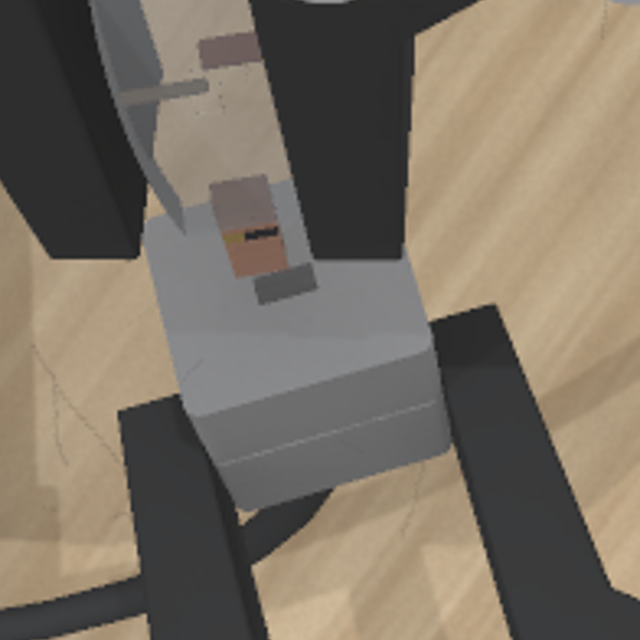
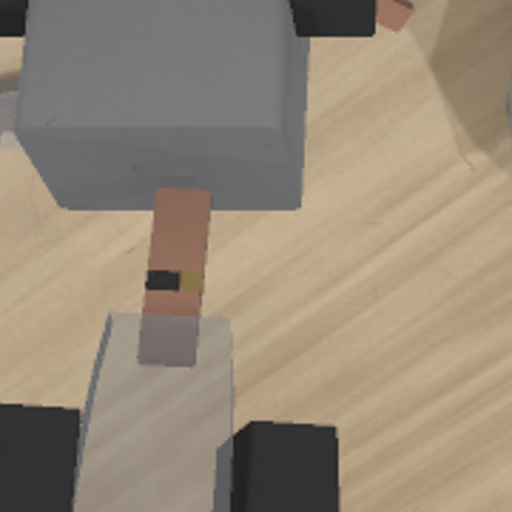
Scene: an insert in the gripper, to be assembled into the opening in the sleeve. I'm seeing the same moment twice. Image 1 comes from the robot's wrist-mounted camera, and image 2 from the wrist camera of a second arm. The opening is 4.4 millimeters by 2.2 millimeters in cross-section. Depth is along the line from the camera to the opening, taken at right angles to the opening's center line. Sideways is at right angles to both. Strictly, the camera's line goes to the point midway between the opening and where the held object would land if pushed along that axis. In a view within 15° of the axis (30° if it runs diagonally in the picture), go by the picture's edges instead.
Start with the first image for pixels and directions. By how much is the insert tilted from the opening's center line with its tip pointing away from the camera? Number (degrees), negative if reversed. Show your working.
If it were straight, the insert would be seen about 25° from end-on
It's seen about 24° from end-on
Its tail end leans 25 - 24 = 1° toward the camera, so its tip points away from the camera
Answer: +1
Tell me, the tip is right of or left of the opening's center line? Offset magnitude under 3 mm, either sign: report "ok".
ok
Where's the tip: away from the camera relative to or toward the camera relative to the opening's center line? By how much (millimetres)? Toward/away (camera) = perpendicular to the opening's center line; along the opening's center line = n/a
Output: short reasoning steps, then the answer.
The first image: tip at (260, 263), opening at (285, 283)
The second image: tip at (184, 193), opening at (164, 170)
Let g be the gap along the axis, d the offset away from the first image's camera, and s the offset to the right in the first image
s ≈ -1.2 mm
In the first image it looks 1.9 mm out along the axis: 0.4 g + 0.91 d + 0.01 s = 1.9
In the second image it looks 1.5 mm out along the axis: 0.93 g + 0.35 d + 0.1 s = 1.5
Solving: g = 1.1 mm, d = 1.6 mm
Answer: Away, 1.6 mm
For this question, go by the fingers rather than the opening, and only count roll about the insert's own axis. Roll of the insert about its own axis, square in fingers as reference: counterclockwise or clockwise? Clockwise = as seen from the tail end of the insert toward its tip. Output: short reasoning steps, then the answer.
Across its tip, its midline runs from (234, 268) to (287, 259)
Square in the fingers, that would run from (234, 263) to (287, 264)
So it's rolled about 12° counterclockwise
Answer: Counterclockwise
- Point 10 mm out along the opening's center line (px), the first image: (265, 227)
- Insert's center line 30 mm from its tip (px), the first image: (202, 65)
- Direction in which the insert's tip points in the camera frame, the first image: [-0.05, 0.40, 0.92]
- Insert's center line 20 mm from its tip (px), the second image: (154, 470)
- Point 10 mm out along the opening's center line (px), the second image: (153, 305)
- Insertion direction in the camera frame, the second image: [0.00, -0.91, 0.42]
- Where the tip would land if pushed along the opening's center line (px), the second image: (185, 179)
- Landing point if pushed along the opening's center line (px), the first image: (263, 269)
